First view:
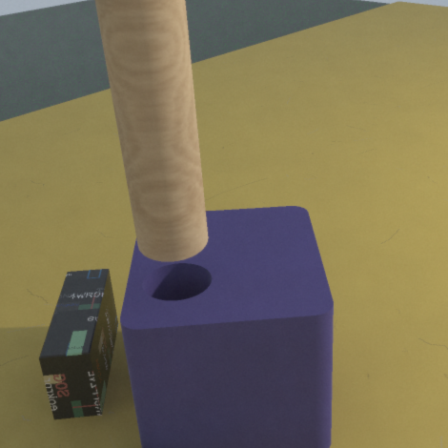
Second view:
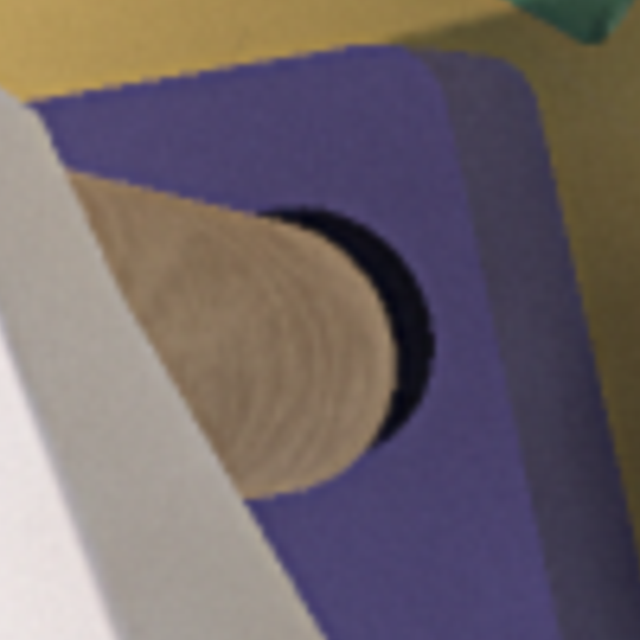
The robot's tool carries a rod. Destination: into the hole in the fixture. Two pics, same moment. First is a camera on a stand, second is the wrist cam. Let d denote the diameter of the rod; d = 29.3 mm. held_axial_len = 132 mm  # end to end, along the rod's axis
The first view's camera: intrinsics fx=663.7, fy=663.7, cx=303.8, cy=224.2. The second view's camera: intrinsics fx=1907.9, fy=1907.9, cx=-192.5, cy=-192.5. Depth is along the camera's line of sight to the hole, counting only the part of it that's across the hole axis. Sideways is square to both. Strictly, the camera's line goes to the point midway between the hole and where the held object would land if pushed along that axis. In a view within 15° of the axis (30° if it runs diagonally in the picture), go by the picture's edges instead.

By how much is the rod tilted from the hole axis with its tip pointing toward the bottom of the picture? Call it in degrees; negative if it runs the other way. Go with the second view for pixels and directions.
7
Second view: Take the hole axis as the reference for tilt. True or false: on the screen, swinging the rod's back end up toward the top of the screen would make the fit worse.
True
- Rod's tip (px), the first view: (173, 240)
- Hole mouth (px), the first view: (177, 281)
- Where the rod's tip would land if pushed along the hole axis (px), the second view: (304, 333)
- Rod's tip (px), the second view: (259, 353)
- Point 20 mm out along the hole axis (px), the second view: (262, 352)
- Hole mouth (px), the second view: (306, 332)
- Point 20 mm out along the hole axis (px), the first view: (172, 241)
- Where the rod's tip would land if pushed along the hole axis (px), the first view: (177, 281)
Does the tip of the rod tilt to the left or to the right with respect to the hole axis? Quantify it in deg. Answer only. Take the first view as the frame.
1° right
